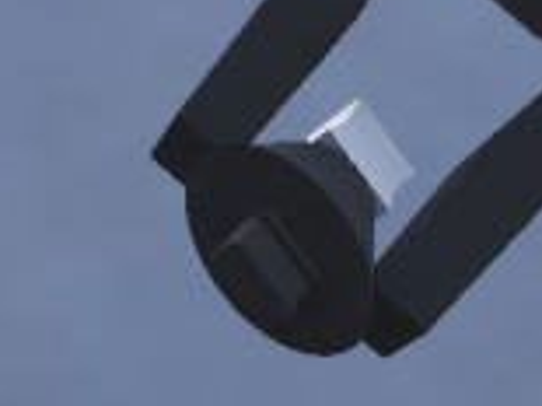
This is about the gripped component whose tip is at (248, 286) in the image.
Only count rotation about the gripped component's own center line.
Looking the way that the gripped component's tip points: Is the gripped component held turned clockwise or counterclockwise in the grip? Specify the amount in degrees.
counterclockwise, 12°
